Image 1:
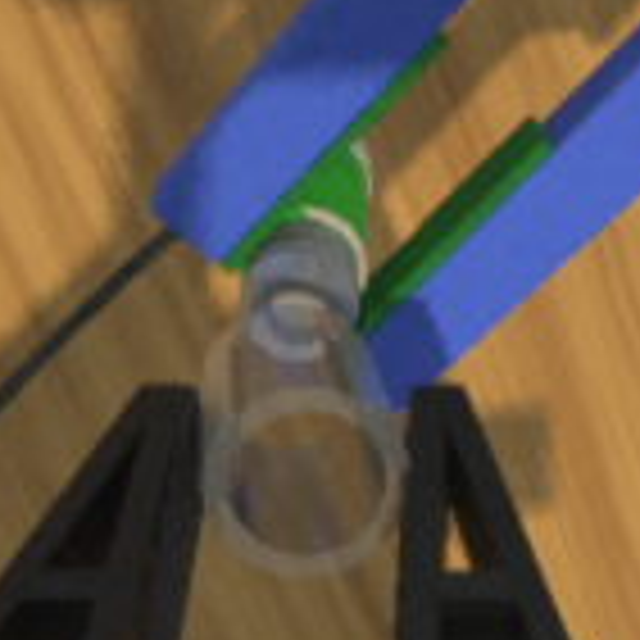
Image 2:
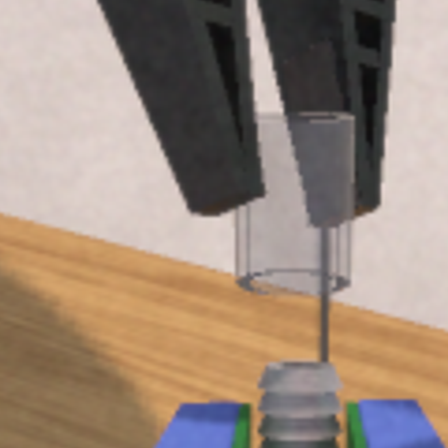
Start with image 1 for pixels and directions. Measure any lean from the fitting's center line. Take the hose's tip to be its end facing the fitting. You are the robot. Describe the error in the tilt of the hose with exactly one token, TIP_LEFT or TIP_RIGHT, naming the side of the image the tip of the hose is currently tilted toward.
TIP_LEFT

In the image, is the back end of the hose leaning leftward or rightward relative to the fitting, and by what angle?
Rightward, 6°

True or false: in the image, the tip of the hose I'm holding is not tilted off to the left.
False

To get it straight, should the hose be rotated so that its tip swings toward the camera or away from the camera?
Toward the camera

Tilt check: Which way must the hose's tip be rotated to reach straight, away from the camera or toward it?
The tip must be rotated 8° toward the camera.

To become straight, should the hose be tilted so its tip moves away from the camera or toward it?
It should be tilted so its tip moves toward the camera.

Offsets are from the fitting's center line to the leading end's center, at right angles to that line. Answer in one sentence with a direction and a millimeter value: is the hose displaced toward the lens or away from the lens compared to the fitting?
It is displaced 2.0 mm away from the lens.

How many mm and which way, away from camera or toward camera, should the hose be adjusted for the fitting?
2.0 mm toward the camera.

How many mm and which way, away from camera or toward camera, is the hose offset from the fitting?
2.0 mm away from the camera.
